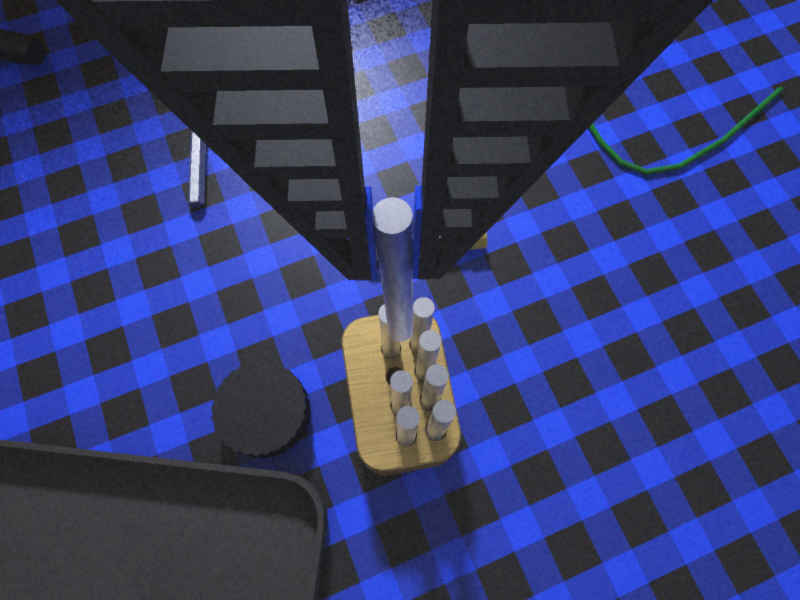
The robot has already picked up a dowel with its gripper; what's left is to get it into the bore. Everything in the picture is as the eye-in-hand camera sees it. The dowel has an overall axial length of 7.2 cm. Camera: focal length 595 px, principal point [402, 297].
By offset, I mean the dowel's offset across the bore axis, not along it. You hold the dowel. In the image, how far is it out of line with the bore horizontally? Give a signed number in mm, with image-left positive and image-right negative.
-2 mm
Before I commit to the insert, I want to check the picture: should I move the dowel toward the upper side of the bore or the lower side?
Move it toward the upper side in the picture.
